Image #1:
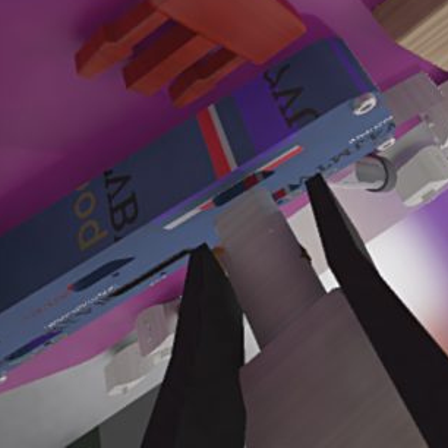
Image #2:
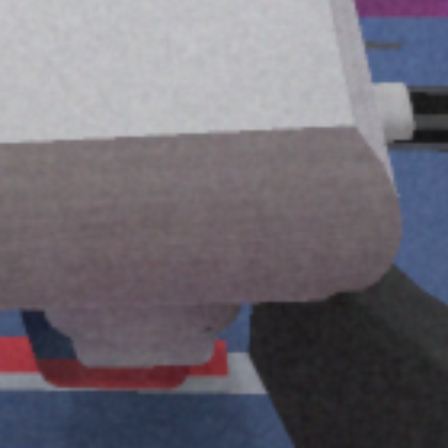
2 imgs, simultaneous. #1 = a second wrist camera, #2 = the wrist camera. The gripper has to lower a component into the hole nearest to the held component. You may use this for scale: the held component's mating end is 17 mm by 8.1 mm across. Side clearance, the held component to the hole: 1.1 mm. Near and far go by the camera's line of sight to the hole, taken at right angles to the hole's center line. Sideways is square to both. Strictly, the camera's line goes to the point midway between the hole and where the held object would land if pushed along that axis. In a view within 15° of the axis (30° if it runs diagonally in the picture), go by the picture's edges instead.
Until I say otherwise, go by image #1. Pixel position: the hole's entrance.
x=241, y=187
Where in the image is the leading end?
x=236, y=205
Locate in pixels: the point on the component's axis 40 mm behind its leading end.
x=339, y=411
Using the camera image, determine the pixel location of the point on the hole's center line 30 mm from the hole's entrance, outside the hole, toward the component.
x=295, y=333
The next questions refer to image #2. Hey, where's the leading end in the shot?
x=142, y=328
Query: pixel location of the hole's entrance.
x=111, y=339
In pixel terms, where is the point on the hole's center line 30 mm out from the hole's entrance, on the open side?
x=148, y=220
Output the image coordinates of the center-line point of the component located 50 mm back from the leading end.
x=132, y=77
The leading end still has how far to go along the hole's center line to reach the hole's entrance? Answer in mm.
3 mm
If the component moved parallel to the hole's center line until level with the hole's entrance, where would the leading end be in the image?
x=138, y=338
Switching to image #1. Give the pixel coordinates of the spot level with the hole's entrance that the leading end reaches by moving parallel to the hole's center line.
x=232, y=193
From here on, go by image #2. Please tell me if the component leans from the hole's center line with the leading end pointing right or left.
right
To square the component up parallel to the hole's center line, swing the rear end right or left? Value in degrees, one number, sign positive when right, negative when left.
7.2
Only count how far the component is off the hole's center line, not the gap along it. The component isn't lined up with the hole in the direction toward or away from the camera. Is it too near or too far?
Too far
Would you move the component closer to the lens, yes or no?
Yes
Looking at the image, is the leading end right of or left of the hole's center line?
right
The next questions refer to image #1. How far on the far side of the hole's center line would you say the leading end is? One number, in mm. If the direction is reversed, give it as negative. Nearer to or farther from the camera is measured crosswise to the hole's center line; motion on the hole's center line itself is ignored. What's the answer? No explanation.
1
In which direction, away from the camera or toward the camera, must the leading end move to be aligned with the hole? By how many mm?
toward, 1 mm
